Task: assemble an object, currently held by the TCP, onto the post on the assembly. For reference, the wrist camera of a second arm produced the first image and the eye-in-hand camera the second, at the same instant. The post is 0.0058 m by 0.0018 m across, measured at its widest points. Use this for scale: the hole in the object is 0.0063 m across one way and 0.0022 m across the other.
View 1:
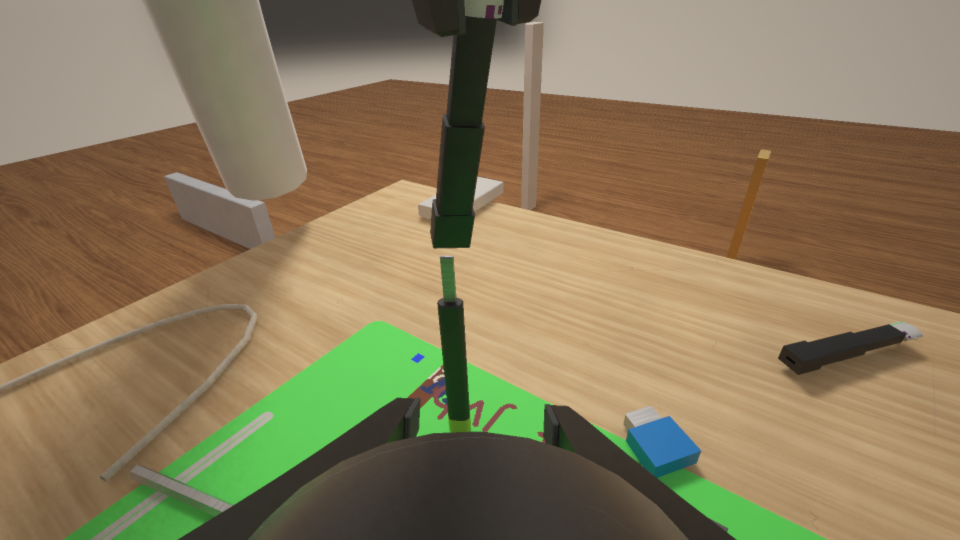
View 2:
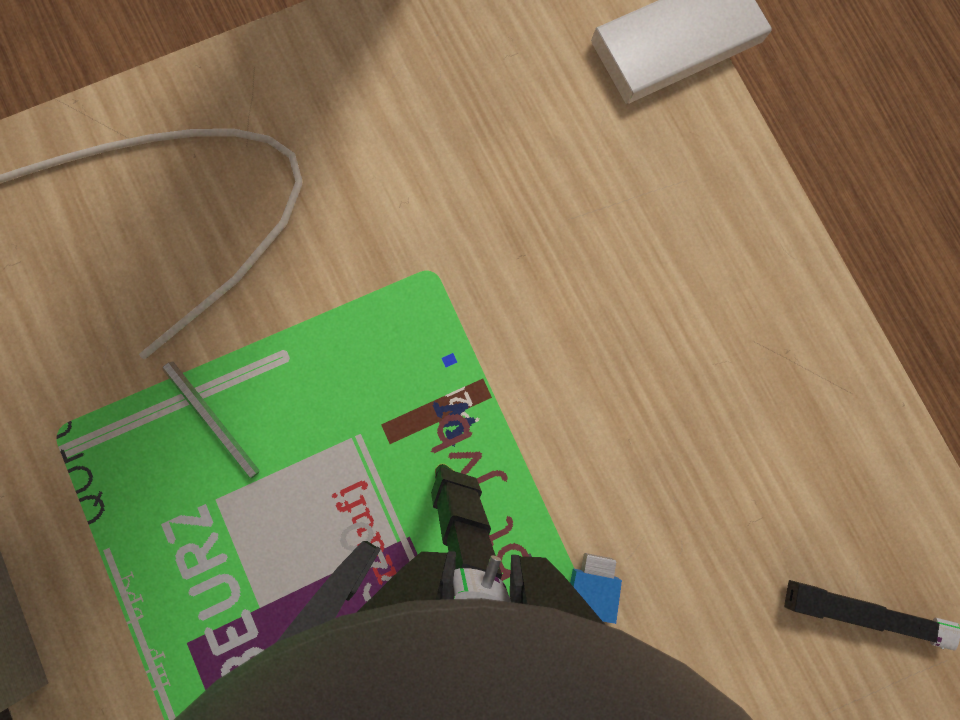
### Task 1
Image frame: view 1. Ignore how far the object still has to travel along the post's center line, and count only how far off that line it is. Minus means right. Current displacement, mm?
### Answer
-1.8 mm
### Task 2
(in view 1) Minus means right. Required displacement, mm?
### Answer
1.8 mm
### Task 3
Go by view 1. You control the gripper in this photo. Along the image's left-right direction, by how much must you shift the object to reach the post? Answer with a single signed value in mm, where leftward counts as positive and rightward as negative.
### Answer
+1.8 mm
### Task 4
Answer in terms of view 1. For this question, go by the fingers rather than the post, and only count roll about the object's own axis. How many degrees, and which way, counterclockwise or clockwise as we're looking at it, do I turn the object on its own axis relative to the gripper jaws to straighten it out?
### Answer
17 degrees counterclockwise
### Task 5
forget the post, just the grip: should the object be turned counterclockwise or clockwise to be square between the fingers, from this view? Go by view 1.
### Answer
counterclockwise
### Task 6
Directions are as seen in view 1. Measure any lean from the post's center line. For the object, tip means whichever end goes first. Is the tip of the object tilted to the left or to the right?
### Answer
The tip is tilted to the left.
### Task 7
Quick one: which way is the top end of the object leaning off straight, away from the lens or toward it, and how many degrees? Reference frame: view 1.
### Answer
Toward the lens, 12°
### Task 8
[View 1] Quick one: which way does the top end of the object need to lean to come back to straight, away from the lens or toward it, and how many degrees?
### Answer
Away from the lens, 12°
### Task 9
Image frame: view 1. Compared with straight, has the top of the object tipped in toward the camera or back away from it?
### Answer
It has tipped 12 degrees in toward the camera.
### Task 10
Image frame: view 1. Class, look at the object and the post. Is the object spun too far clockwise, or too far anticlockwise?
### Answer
anticlockwise
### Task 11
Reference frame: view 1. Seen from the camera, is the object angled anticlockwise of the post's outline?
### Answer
Yes
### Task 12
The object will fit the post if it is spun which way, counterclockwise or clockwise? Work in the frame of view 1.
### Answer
clockwise
